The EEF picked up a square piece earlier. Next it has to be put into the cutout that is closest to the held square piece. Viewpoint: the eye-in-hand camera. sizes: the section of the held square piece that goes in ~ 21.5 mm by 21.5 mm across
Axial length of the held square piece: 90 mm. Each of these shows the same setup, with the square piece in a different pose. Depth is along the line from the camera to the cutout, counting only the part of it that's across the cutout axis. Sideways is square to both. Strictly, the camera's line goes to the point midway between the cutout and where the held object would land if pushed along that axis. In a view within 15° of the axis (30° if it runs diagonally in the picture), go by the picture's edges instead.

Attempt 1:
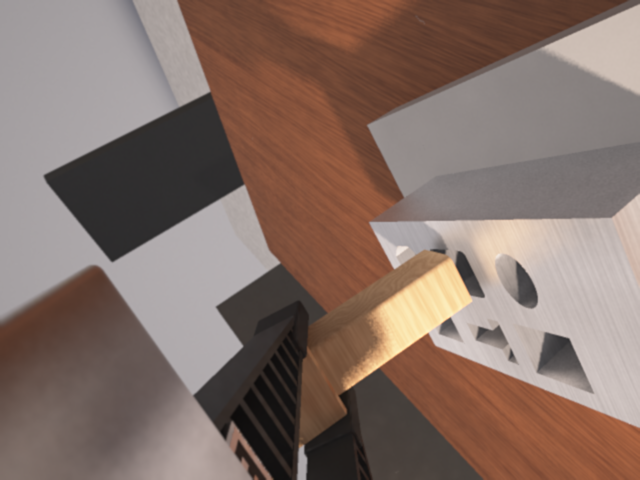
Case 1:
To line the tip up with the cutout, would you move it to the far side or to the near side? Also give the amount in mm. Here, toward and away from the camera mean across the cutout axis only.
Far side, 1 mm

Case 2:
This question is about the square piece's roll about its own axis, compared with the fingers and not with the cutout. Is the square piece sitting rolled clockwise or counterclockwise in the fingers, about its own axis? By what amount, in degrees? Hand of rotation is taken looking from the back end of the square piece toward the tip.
0.0°
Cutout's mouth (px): (456, 272)
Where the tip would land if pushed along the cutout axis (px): (454, 268)

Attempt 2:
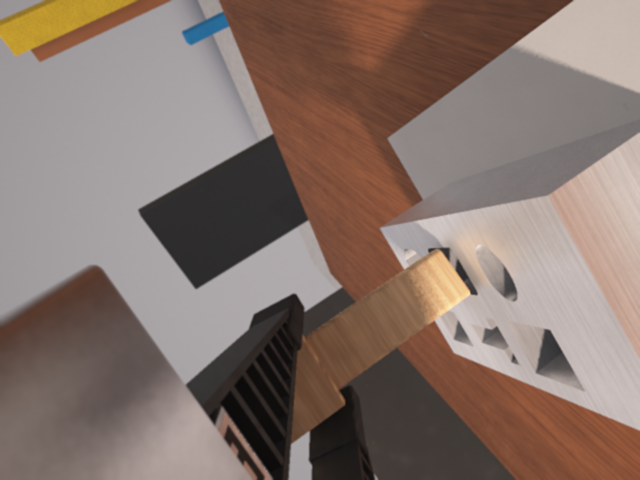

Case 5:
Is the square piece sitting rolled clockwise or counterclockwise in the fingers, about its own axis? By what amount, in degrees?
Counterclockwise, 21.1°
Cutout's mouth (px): (451, 270)
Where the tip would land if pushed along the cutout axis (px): (451, 270)
